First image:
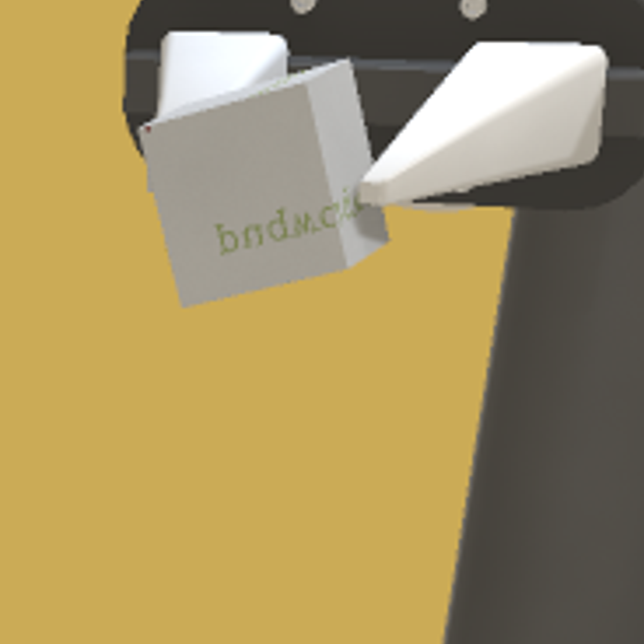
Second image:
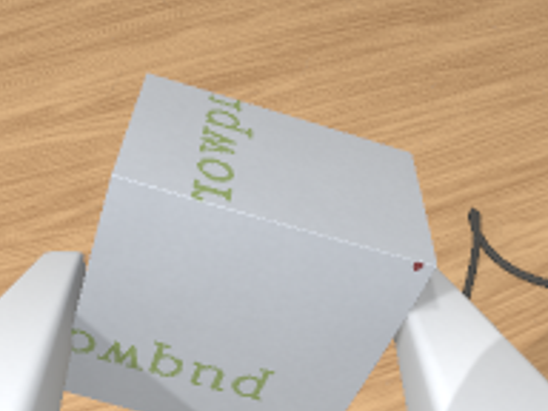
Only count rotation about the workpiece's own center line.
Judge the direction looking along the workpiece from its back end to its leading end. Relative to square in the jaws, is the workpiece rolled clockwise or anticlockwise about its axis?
clockwise
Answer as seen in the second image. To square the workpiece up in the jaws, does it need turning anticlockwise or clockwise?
anticlockwise
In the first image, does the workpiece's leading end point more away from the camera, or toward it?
toward
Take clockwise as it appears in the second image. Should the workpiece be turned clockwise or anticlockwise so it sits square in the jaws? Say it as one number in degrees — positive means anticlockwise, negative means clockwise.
+17
